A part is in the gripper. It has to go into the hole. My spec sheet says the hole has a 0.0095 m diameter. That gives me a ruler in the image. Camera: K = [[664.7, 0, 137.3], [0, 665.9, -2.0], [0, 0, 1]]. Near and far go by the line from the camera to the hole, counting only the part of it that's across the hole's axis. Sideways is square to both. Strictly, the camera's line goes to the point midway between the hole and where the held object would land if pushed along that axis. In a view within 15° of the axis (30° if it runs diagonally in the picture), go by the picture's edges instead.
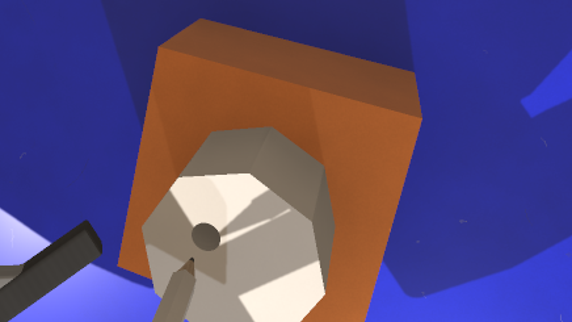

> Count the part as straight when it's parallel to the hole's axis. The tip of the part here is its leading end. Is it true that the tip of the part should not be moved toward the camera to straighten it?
No
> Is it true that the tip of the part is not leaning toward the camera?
Yes
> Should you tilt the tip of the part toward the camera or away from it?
toward
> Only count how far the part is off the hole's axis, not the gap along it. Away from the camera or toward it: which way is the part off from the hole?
away
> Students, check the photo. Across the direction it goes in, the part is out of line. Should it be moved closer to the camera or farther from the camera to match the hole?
Closer
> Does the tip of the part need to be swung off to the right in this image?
Yes.
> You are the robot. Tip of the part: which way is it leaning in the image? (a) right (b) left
b
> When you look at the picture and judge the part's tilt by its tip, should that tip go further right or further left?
The tip should go further right.
